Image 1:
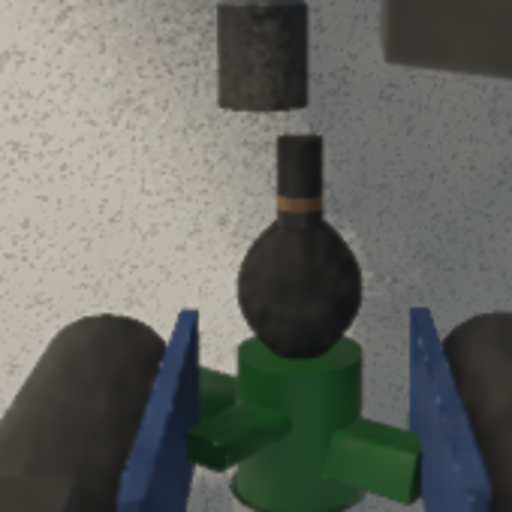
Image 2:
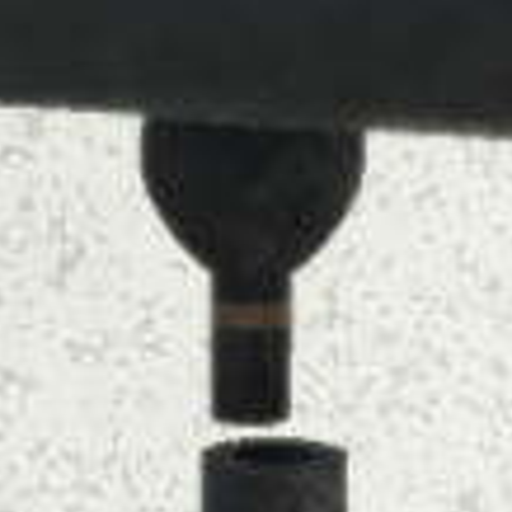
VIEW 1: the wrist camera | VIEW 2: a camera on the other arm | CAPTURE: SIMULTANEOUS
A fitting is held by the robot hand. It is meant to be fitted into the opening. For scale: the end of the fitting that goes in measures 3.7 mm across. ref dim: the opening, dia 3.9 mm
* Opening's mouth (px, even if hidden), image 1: [263, 105]
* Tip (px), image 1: [300, 137]
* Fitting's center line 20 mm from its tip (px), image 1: [299, 385]
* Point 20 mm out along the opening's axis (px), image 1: [266, 354]
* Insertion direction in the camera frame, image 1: [0.00, -0.99, -0.14]
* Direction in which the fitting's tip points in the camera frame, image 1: [0.00, -0.99, -0.15]
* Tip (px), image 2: [250, 418]
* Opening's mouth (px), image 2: [273, 454]
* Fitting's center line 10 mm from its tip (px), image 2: [252, 195]
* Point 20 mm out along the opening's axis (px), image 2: [279, 16]
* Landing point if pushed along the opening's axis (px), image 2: [249, 469]
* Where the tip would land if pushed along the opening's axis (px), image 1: [299, 106]
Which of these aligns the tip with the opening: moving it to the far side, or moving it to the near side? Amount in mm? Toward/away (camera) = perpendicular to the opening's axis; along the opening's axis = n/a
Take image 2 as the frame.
2.7 mm to the far side
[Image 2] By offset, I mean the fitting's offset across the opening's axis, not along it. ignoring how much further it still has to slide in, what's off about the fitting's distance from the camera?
it's too close
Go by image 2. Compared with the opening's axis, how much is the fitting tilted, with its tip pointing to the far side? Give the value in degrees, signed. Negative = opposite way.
-1
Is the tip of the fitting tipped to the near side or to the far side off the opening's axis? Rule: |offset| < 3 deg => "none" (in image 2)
none
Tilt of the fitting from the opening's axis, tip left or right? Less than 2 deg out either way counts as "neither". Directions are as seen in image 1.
neither
